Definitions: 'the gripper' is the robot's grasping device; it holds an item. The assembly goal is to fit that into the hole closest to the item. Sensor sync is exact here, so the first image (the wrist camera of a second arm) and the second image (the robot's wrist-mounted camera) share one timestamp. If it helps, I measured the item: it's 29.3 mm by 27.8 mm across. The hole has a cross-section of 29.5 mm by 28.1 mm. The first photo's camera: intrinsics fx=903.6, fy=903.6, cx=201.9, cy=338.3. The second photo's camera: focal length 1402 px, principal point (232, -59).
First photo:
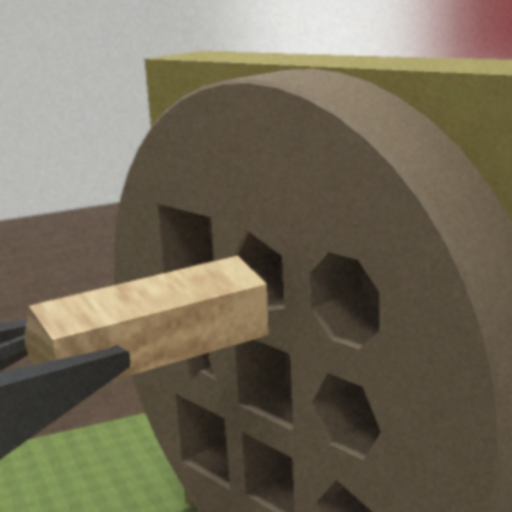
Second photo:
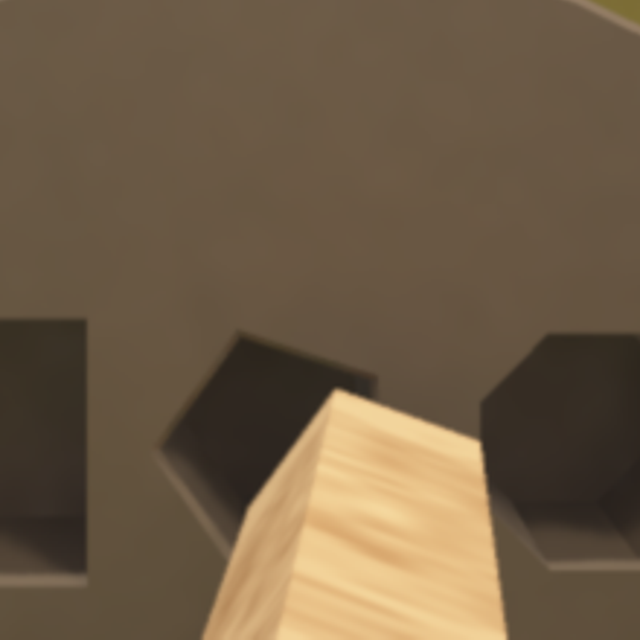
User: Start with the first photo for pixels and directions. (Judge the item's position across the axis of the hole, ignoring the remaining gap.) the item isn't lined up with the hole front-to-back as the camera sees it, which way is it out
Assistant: forward, toward the camera
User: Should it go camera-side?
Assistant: No.
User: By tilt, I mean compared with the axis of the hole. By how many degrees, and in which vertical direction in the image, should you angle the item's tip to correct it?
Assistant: 4° up
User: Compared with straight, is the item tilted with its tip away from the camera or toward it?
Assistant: It's tilted with its tip toward the camera.
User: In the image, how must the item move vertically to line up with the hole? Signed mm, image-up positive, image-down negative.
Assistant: +7.3 mm
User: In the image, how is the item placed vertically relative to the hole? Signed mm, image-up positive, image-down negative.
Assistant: -7.3 mm
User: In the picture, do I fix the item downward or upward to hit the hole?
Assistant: Fix it upward in the picture.
